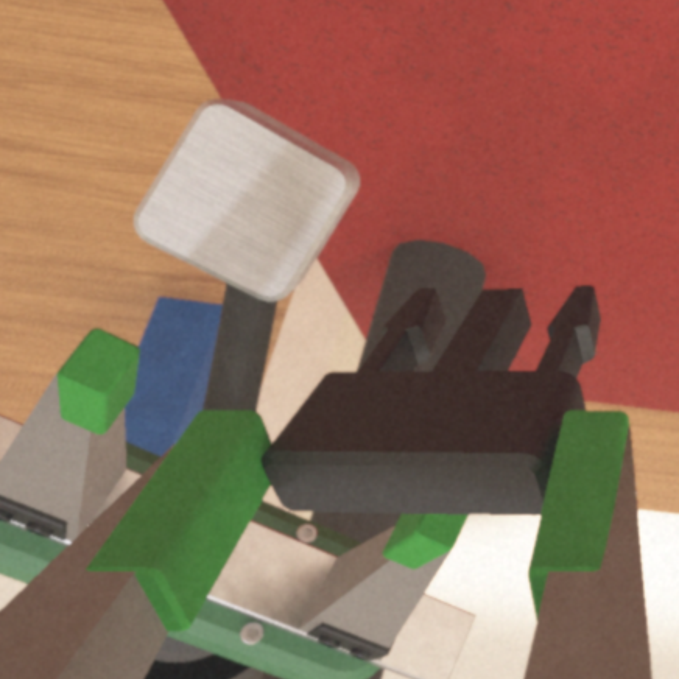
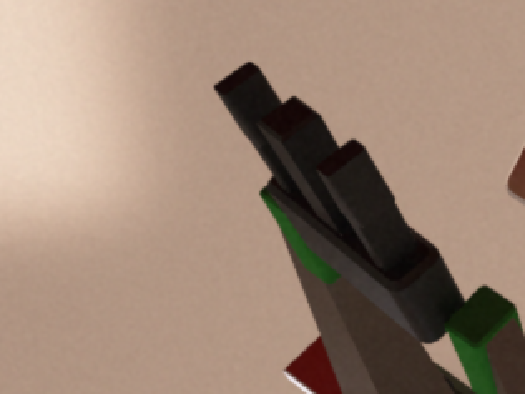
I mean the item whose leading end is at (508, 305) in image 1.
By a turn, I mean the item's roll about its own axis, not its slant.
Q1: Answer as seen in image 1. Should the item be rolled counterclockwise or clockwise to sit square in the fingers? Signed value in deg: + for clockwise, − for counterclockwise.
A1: 5
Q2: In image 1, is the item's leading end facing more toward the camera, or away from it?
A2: Away
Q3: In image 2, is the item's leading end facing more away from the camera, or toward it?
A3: Toward
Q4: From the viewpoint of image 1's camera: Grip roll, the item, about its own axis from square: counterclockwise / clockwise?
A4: Counterclockwise
